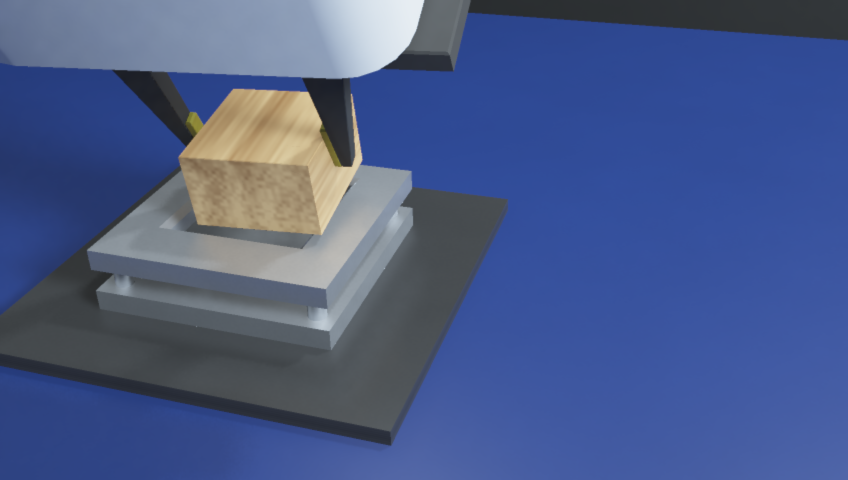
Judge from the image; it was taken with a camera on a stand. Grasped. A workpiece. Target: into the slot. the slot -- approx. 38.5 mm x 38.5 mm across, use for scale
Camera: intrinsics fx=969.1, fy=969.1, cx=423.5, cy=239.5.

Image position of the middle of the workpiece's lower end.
[282, 191]
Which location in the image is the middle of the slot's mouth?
[263, 201]
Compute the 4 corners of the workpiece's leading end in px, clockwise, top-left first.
[248, 153], [362, 160], [321, 235], [198, 225]
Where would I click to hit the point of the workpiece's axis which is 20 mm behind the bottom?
[269, 129]
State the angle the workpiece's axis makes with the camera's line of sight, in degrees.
56.7°
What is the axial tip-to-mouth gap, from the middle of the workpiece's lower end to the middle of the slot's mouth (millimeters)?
4.3 mm
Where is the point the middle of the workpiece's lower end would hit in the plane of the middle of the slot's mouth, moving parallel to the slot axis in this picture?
[284, 205]
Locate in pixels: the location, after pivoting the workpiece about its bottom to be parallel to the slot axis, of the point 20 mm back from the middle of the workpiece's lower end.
[276, 125]
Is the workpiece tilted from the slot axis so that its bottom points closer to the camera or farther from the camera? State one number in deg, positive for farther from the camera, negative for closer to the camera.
+6.4
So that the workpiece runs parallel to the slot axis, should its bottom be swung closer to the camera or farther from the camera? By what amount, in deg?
Closer, 6.4°
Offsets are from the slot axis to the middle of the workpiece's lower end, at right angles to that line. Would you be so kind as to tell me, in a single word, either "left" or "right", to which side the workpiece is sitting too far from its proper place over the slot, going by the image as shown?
right
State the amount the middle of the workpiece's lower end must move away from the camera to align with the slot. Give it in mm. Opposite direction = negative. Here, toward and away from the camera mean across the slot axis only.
+3.4
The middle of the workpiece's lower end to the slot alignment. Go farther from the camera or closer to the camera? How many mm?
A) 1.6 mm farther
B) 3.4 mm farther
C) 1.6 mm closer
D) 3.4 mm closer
B
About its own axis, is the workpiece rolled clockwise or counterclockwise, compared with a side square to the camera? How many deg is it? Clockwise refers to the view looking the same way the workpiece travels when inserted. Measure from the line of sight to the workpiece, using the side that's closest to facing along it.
Clockwise, 28.1°
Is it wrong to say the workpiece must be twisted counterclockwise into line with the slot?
Yes
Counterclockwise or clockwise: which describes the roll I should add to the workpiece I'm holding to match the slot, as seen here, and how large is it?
Clockwise, 2.6°.
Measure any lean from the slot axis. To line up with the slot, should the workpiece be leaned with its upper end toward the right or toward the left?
Its upper end should be leaned toward the right.
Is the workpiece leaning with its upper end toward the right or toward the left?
Its upper end is leaning toward the left.
